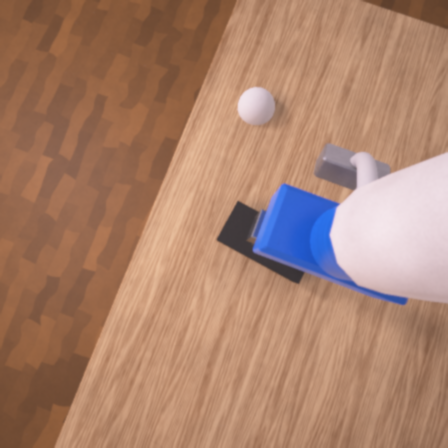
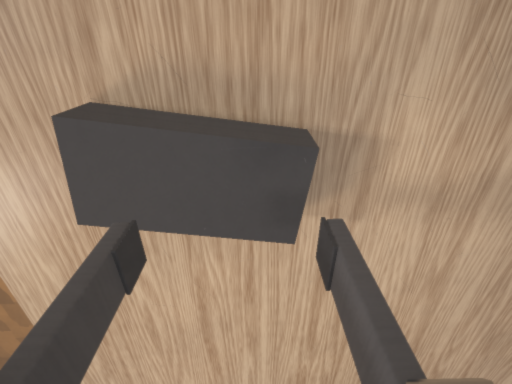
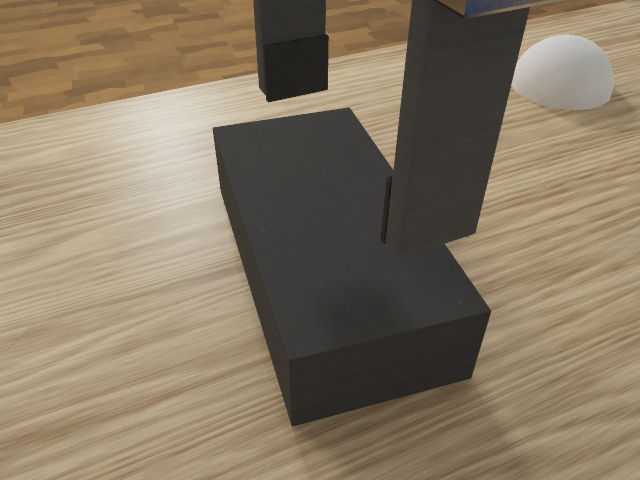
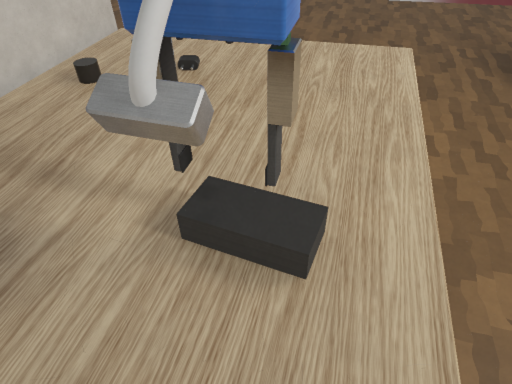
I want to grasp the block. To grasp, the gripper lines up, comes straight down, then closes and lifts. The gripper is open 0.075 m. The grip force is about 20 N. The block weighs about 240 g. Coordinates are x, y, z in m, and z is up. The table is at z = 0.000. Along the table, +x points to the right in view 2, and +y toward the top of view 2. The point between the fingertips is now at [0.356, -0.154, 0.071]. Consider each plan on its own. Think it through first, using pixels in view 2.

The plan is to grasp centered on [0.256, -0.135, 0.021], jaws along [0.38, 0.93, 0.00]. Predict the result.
Open fingertips: [50, 209] and [54, 88]
Their height above the table: 0.021 m
Way in: clear.
The fingers overlap it by 0.013 m from their tips.
They meet a corner or a slope.
That's too steep for friction to hold.
Answer: It slips out as the fingers close.

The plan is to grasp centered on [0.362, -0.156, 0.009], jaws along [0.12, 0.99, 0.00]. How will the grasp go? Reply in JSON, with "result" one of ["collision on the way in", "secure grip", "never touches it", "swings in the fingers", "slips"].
Open fingertips: [240, 226] and [253, 118]
Their height above the table: 0.009 m
Way in: clear.
The fingers overlap it by 0.025 m from their tips.
Width at the pads: 0.062 m
Once gripped, the pads press on it head-on.
Weight: about 240 g
Center of mass: [195, 175], 0.030 m horizontally from the middle of where it's gripped
The pads can hold that.
Answer: {"result": "secure grip"}

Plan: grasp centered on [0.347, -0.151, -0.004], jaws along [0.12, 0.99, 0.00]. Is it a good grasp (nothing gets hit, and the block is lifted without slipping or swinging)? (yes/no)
Open fingertips: [220, 211] and [228, 106]
Their height above the table: -0.004 m
Way in: a finger hits the table at [209, 103].
Answer: no

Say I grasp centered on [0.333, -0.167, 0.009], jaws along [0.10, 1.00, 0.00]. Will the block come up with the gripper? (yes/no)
Open fingertips: [201, 239] and [201, 139]
Their height above the table: 0.009 m
Way in: a finger hits the block at [171, 149].
Answer: no

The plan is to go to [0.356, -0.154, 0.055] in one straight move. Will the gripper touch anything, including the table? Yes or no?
Path of the gripper's tip: [230, 239] to [232, 217]
Height above the table: 0.071 m to 0.055 m
Nothing is in the way.
Answer: No

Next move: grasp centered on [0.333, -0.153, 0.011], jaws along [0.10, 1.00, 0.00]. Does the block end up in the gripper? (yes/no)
Open fingertips: [199, 225] and [198, 115]
Their height above the table: 0.011 m
Way in: clear.
The fingers overlap it by 0.023 m from their tips.
Width at the pads: 0.062 m
Once gripped, the pads press on it head-on.
Weight: about 240 g
Center of mass: [195, 175], 0.002 m horizontally from the middle of where it's gripped
The pads can hold that.
Answer: yes

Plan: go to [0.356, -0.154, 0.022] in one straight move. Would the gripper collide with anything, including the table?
Path of the gripper's tip: [230, 239] to [235, 185]
Height above the table: 0.071 m to 0.022 m
After 0.037 m, a finger hits the block at [307, 177].
Answer: Yes

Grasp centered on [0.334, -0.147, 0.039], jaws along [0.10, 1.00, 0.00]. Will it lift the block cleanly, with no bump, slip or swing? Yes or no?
Open fingertips: [192, 245] and [189, 115]
Their height above the table: 0.039 m
Way in: clear.
Between the pads: nothing. They close 0.005 m short of it.
Answer: No
